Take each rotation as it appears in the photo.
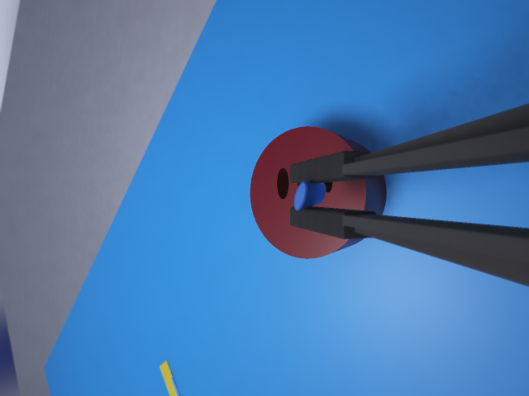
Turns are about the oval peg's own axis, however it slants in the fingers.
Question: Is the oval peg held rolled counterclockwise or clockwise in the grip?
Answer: Clockwise
